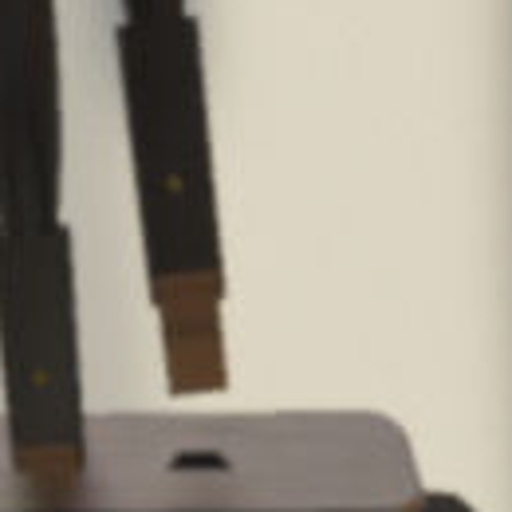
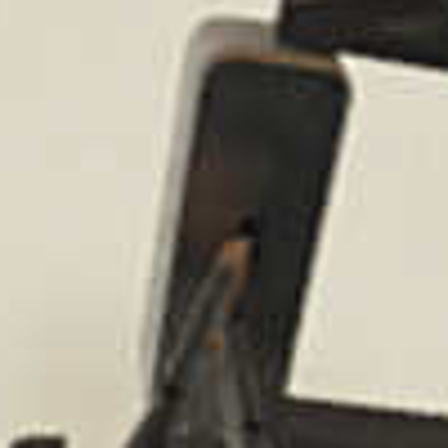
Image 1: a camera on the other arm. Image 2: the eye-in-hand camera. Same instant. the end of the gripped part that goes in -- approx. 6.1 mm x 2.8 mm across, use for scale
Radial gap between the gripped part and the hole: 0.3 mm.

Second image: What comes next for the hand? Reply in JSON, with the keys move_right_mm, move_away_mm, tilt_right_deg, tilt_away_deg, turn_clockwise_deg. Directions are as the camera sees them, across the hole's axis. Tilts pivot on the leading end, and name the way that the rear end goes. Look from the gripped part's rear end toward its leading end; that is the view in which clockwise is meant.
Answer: {"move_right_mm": 2.3, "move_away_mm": 1.0, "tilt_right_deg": 17, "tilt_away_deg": 0, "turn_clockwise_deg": -1}
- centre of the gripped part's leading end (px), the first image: (199, 390)
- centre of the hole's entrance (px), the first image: (199, 461)
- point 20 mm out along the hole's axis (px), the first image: (200, 282)
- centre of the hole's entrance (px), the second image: (250, 237)
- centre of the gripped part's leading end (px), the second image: (235, 257)
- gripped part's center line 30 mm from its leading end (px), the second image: (177, 390)
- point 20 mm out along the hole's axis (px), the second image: (267, 307)
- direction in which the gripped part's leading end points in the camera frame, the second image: [0.26, -0.59, 0.77]
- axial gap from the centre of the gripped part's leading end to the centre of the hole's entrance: 6.9 mm
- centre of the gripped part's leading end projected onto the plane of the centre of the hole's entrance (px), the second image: (230, 235)
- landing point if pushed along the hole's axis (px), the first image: (198, 447)
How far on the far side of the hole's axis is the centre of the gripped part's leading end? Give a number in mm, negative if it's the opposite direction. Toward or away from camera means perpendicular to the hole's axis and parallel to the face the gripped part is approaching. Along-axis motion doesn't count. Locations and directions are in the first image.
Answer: +2.5
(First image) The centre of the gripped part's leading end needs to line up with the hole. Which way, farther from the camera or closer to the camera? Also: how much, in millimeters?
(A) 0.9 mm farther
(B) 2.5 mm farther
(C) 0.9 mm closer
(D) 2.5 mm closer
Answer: D
